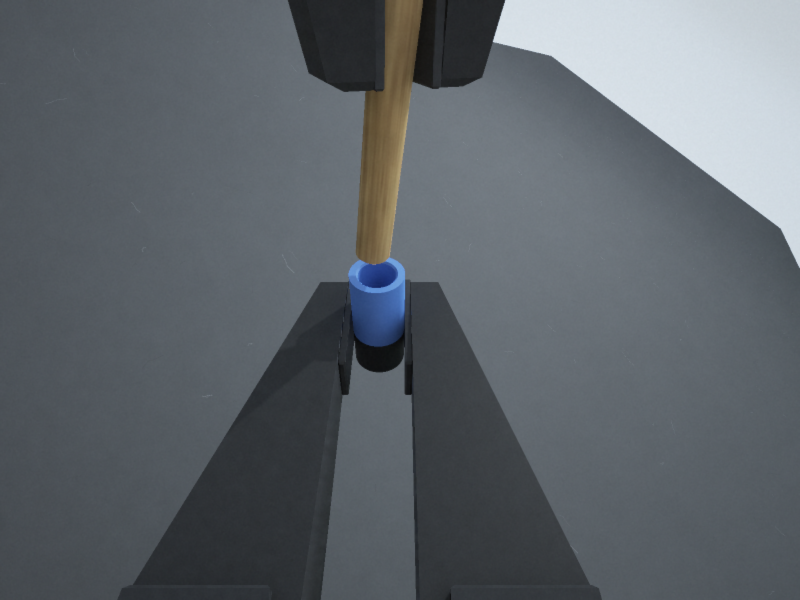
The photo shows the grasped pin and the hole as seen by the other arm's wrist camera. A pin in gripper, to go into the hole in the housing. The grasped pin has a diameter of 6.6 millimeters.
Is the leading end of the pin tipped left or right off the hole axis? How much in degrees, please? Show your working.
Leading end at [372, 254]
30 mm back along its center line: [387, 100]
If it were straight, that would be at [365, 94]
The difference has a component of 21.4 px right
At about 6.81 px/mm, that's 21.4 / 6.81 = 3.1 mm
Its back end leans asin(3.1 / 30) = 6° that way, so its leading end points left
So: left, 6 deg
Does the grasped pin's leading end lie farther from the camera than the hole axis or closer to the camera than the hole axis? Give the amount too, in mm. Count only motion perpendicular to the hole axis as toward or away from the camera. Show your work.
Leading end at [372, 254], hole at [376, 273]
Gap along the axis ≈ 3.4 mm
Pushed straight in, it lands at [373, 267]
Its miss has a component of 6.2 px farther from the camera
Scale that way ≈ 3.34 px/mm
Offset = 6.2 / 3.34 = 1.9 mm
So: farther, 1.9 mm
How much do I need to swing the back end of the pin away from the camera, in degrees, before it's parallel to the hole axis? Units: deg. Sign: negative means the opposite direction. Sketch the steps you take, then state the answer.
If it were straight, the pin would be seen about 52° from end-on
It's seen about 48° from end-on
Its back end leans 52 - 48 = 4° closer to the camera, so its leading end points farther from the camera
So: 4
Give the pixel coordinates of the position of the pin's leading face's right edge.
[387, 254]
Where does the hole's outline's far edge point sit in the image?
[376, 261]
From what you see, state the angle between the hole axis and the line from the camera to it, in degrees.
49 deg
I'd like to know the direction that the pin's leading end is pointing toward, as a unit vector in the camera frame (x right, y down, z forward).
[-0.11, 0.68, 0.73]
